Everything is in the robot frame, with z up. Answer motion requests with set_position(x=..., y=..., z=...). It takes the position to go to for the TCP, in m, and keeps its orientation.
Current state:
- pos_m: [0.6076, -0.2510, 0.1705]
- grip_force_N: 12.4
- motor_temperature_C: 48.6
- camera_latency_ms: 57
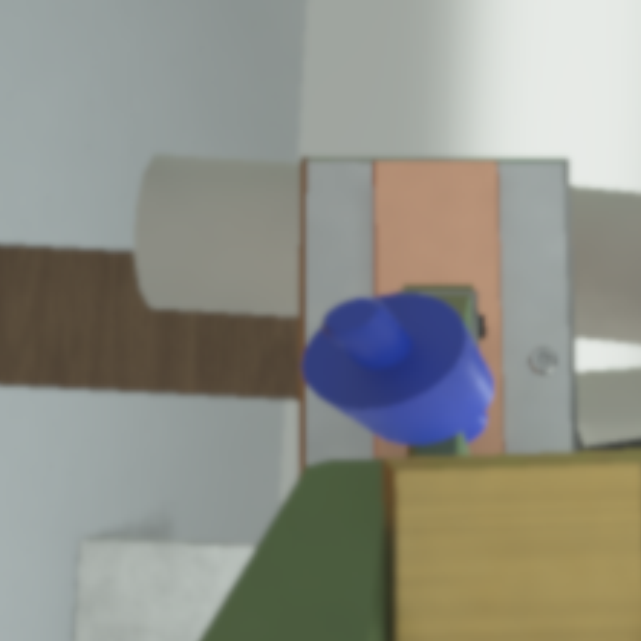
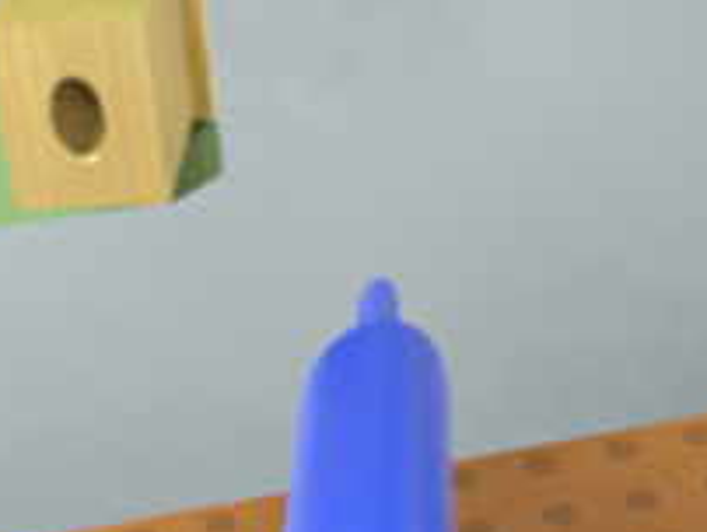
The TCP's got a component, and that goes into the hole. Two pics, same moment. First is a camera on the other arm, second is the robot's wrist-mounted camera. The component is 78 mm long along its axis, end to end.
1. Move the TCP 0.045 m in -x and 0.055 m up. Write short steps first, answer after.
Now at [0.6076, -0.2510, 0.1705]
Move by [-0.0450, 0.0000, 0.0550]
x: 0.6076 - 0.0450 = 0.5626
y: -0.2510 + 0.0000 = -0.2510
z: 0.1705 + 0.0550 = 0.2255
Final answer: set_position(x=0.5626, y=-0.2510, z=0.2255)
